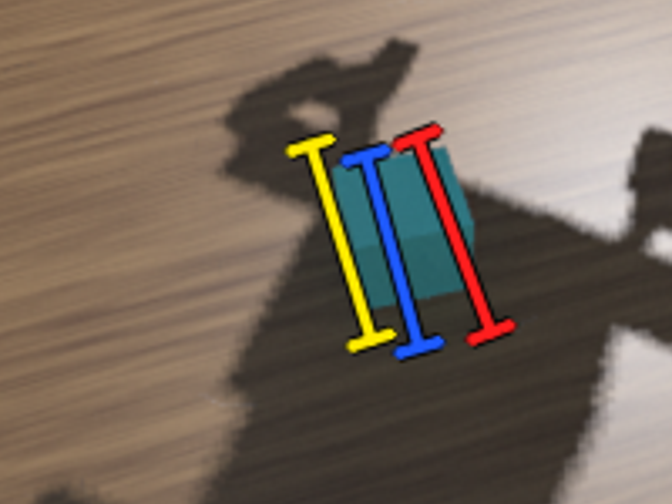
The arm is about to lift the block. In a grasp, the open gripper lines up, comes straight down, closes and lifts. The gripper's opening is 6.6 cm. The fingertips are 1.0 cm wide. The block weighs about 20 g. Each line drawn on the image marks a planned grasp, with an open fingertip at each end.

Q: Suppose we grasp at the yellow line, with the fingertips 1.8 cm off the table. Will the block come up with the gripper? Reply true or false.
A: true
